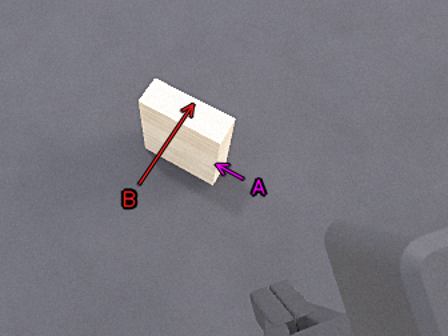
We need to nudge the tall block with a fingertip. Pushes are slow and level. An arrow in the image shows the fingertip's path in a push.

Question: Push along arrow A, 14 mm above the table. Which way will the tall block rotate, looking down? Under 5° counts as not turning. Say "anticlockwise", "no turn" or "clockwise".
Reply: no turn
